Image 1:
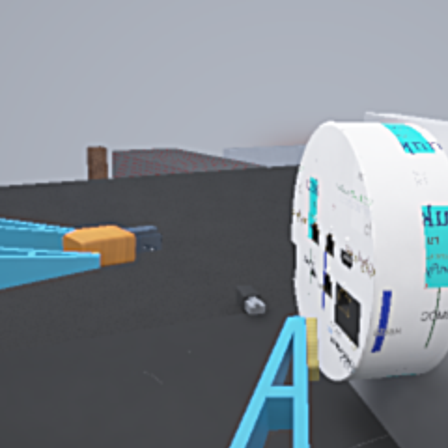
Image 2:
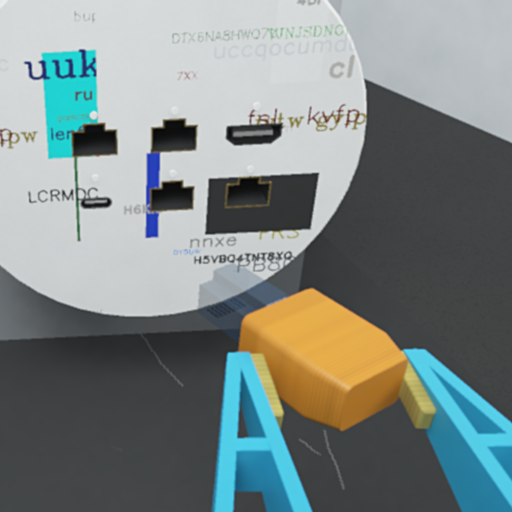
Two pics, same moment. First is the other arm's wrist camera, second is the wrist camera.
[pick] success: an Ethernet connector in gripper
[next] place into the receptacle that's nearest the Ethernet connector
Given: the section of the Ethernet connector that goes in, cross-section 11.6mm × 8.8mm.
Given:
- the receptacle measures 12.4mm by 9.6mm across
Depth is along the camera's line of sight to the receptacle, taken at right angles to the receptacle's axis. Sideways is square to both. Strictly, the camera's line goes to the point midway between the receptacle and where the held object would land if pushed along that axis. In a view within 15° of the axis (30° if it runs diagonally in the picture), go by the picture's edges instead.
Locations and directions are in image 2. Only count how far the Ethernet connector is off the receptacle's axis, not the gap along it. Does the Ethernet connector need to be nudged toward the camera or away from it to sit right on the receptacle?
Away from it

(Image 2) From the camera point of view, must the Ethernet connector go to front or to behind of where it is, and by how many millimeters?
To behind, 5.8 mm

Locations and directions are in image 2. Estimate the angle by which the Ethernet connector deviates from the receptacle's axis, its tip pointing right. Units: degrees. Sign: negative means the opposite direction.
-30

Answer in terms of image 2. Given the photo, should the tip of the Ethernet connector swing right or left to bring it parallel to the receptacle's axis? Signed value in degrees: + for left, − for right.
-30

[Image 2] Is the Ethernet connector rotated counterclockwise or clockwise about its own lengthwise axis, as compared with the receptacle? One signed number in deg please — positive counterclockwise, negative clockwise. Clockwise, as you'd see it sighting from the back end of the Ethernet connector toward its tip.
-2

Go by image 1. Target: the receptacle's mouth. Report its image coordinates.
(329, 246)

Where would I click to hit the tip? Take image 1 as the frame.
(154, 239)

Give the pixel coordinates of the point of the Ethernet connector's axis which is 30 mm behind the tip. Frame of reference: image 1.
(90, 247)

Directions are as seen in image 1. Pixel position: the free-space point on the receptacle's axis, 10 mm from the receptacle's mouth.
(309, 247)

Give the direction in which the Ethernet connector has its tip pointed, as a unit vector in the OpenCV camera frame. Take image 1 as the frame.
[0.69, -0.12, 0.71]

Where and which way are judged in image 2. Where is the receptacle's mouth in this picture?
(173, 138)

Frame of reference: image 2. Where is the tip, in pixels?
(220, 289)

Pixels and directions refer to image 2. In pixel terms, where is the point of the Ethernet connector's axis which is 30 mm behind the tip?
(336, 369)

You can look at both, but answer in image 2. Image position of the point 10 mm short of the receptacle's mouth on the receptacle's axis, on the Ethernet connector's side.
(178, 154)

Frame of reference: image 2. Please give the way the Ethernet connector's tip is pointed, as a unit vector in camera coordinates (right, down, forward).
[-0.51, -0.44, 0.74]

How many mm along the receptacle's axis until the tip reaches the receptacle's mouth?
79.9 mm

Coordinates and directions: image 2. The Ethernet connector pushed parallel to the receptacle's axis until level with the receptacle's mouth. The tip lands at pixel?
(168, 121)

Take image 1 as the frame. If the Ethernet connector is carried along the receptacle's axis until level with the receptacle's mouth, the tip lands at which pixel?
(329, 233)

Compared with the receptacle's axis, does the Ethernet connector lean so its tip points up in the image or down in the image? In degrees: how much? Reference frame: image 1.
Up, 6°
